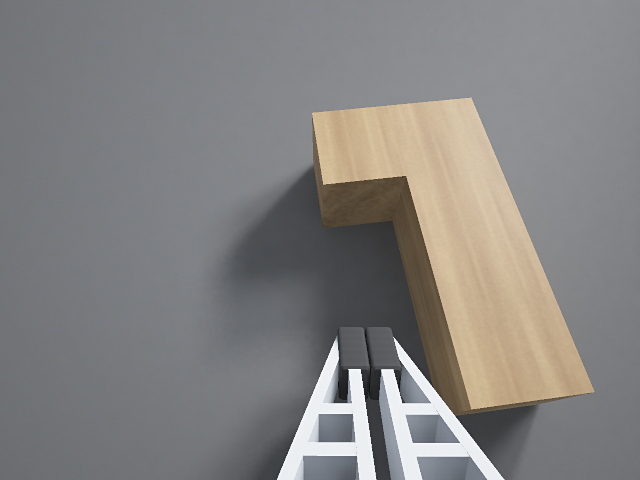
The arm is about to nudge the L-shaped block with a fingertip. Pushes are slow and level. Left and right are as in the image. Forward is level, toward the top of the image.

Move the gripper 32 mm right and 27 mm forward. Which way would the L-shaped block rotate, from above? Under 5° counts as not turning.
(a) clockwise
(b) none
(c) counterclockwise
c

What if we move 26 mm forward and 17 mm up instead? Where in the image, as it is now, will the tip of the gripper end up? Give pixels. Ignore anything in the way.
(364, 211)
